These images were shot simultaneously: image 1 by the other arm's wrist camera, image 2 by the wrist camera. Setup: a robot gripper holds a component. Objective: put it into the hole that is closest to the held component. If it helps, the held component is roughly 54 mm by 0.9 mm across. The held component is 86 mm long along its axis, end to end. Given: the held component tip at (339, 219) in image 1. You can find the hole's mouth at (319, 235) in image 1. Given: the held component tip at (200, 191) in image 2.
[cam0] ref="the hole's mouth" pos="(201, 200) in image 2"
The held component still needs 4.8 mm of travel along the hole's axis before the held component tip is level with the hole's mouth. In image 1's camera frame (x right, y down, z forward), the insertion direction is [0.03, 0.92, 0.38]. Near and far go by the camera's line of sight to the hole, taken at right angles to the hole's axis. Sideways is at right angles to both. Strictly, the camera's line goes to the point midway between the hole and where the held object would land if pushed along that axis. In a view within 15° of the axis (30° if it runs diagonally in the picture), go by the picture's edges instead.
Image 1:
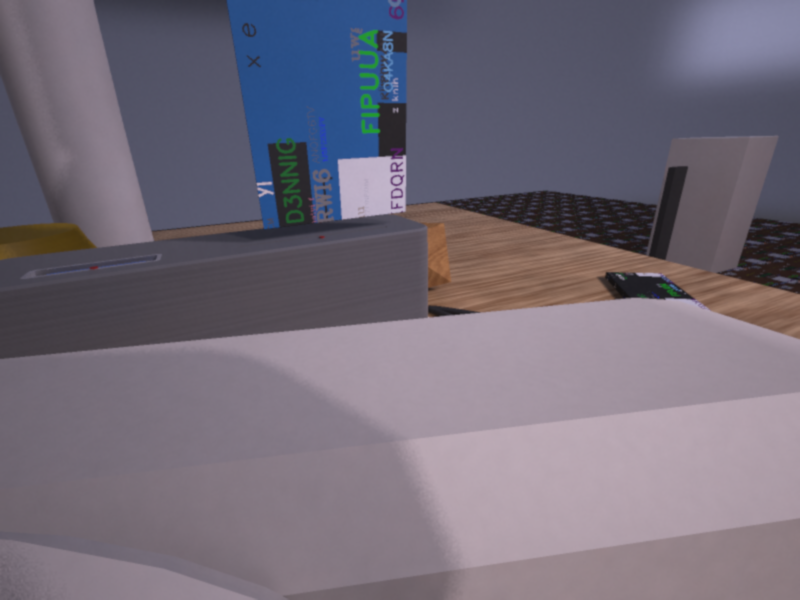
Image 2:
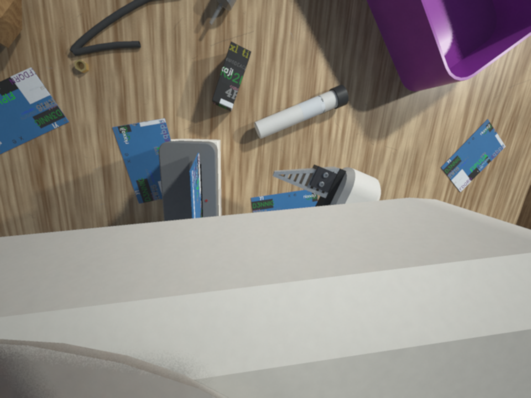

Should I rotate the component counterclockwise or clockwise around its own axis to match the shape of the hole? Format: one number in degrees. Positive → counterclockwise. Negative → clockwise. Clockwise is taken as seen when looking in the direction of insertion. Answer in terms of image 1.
0
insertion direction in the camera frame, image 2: [-0.16, -0.26, 0.95]
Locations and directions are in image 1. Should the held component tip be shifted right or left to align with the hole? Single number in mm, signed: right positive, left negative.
-8.0
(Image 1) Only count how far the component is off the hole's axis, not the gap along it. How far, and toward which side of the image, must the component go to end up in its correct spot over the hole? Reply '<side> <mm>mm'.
left 8.0mm
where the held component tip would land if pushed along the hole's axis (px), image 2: (200, 189)
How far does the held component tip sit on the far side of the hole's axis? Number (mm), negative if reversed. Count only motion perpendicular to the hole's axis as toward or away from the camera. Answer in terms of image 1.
2.5
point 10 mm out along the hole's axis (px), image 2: (200, 204)
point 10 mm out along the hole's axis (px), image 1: (316, 207)
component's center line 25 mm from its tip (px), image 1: (334, 146)
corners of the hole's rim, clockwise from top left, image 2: (199, 165), (201, 165), (203, 233), (201, 233)
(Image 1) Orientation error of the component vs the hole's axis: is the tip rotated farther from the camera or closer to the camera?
farther
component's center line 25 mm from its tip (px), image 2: (199, 200)
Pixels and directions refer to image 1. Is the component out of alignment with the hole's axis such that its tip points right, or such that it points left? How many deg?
1° left
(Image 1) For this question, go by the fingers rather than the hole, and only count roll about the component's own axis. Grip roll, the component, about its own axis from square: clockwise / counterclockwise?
clockwise
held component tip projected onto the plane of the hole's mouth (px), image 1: (341, 232)
